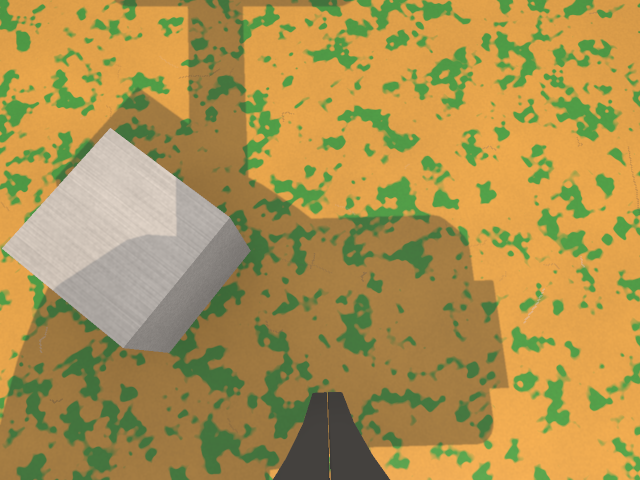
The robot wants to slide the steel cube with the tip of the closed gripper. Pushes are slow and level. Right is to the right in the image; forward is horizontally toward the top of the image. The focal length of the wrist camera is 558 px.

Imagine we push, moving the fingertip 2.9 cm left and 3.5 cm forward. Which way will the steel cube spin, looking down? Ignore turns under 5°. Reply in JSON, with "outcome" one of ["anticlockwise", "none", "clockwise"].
{"outcome": "anticlockwise"}
